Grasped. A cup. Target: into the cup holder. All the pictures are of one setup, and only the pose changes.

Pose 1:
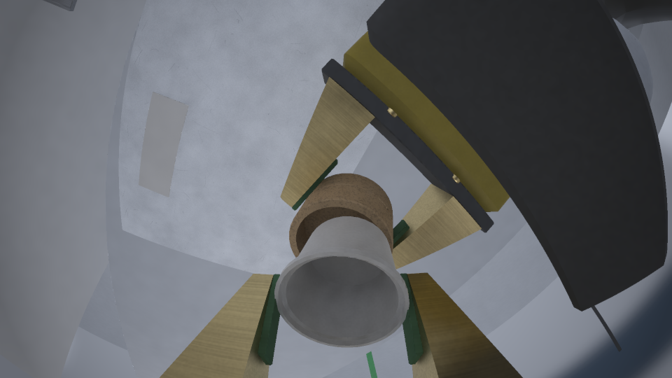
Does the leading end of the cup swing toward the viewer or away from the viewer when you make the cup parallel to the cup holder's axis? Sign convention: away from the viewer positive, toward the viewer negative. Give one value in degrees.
-6.2
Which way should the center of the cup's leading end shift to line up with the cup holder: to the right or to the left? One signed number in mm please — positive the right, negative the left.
-4
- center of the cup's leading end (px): (348, 254)
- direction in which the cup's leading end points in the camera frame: [0.12, -0.32, 0.94]

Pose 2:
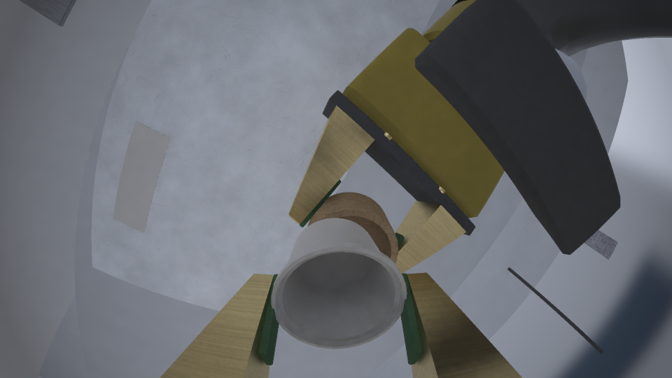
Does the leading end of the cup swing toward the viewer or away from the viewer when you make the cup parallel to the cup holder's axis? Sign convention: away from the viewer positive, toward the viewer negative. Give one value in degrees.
1.2
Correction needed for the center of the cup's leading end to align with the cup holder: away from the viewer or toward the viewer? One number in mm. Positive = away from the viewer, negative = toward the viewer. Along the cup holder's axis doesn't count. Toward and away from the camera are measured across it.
4
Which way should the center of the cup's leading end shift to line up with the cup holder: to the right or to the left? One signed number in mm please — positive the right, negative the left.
6
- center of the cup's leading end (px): (333, 256)
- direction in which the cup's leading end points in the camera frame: [-0.07, -0.26, 0.96]

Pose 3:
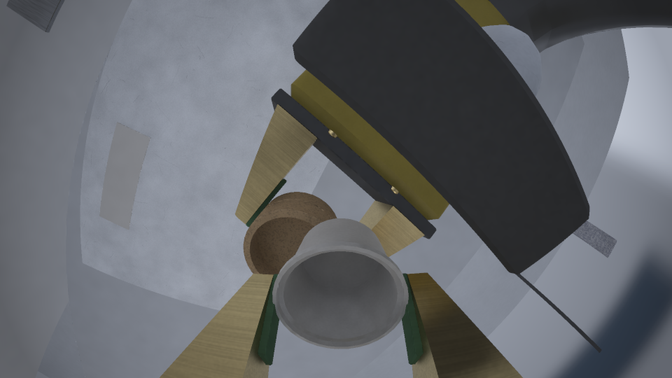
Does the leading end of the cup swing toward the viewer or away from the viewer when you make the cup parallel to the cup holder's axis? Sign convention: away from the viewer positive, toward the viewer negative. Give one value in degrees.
-0.7
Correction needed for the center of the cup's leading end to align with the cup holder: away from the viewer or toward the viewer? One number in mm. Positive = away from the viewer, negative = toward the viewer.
7
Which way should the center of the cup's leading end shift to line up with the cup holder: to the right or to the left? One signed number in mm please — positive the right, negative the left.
-18
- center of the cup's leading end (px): (340, 256)
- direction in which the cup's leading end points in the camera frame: [0.02, -0.24, 0.97]

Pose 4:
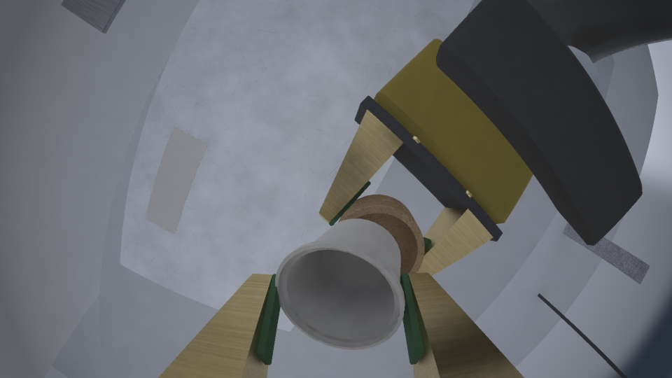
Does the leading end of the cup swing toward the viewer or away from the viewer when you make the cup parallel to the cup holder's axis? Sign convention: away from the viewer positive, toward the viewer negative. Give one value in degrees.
5.3
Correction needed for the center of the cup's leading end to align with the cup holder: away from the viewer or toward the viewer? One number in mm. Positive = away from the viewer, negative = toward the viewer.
3
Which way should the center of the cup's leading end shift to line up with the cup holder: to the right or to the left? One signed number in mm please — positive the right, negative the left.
6
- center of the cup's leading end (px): (359, 257)
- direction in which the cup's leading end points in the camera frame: [0.31, -0.23, 0.92]

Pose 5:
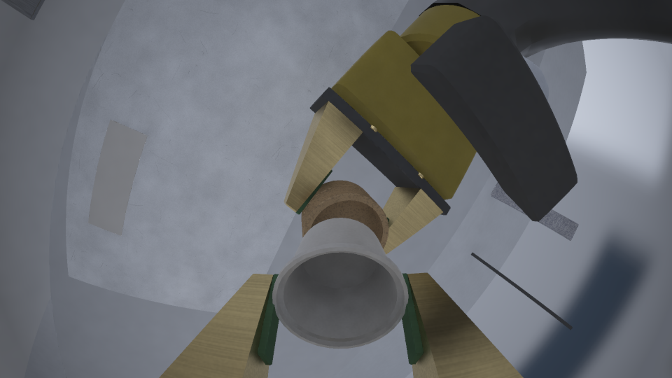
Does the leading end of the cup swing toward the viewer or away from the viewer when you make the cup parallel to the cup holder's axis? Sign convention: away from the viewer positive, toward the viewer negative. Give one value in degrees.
-3.3
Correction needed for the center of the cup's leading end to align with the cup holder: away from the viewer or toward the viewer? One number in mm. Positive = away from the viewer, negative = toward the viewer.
4
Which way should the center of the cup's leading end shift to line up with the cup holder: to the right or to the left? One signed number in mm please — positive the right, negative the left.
5
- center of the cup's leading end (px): (340, 256)
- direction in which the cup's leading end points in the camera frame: [0.01, -0.26, 0.97]

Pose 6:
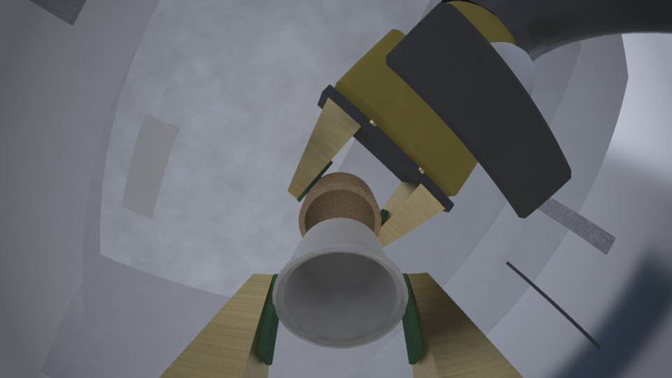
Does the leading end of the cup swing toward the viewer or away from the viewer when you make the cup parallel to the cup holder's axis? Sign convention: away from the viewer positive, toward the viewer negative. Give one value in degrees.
0.0
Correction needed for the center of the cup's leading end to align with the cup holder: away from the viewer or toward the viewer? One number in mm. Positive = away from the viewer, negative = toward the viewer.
0
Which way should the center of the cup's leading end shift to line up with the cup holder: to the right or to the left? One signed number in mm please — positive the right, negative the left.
0
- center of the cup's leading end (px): (340, 256)
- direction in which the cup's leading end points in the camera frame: [0.01, -0.26, 0.97]

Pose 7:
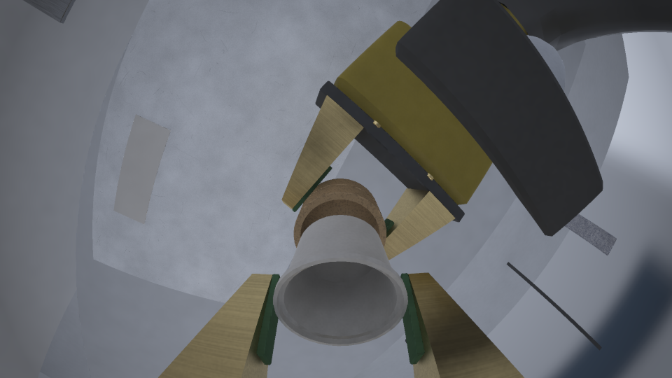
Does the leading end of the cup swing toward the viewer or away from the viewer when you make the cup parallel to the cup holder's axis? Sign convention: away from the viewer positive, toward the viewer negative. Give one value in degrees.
7.1
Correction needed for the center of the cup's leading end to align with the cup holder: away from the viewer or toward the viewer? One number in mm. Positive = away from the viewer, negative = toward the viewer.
2
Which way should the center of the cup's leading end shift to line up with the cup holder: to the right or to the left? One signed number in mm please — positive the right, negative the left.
0
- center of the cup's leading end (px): (340, 251)
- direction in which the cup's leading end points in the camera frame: [0.01, -0.38, 0.93]

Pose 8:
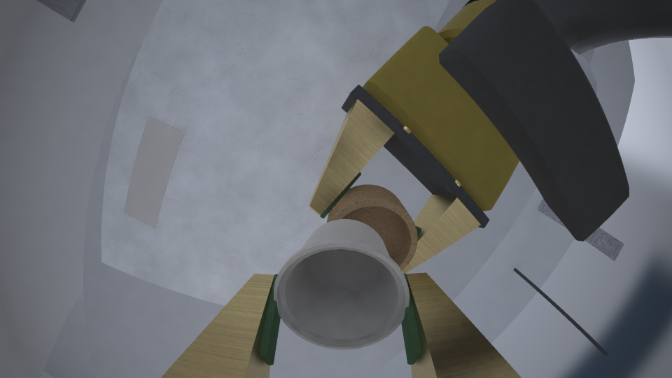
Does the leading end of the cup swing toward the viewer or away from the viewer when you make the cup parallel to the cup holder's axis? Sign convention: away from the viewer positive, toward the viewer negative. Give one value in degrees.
-1.8
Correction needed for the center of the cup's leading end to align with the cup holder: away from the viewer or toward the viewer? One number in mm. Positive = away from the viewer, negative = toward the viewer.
2
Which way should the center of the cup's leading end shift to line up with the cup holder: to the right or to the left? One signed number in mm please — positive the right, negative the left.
10
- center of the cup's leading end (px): (345, 257)
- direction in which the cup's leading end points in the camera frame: [0.08, -0.21, 0.97]
